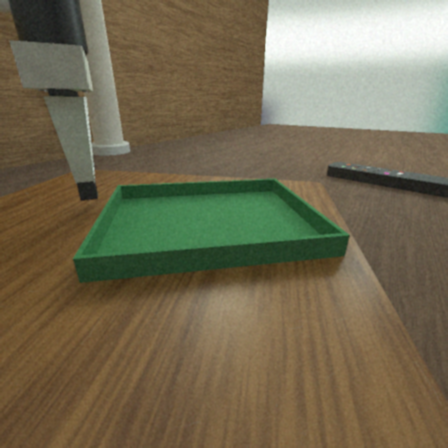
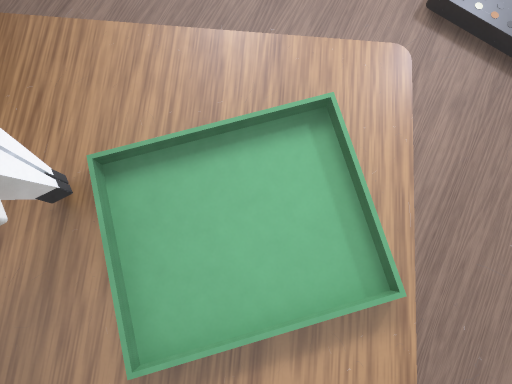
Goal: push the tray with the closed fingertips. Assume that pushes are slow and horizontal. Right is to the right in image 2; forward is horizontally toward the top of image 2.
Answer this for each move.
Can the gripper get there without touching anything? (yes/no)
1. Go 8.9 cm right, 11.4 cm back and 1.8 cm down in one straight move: no
